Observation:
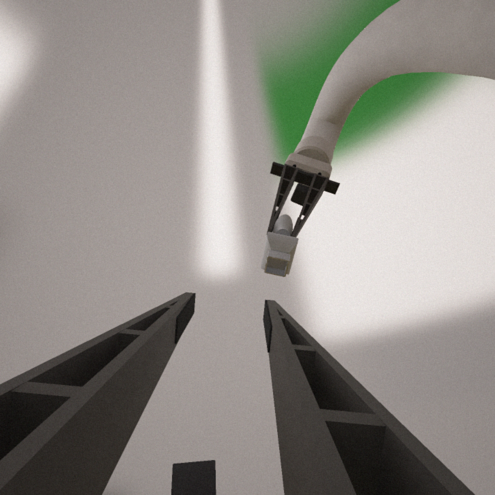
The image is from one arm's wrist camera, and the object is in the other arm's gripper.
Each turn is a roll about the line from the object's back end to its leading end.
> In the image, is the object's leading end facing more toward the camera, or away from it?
Toward
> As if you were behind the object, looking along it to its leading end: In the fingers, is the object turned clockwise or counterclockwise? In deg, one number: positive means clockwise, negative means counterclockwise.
4.8
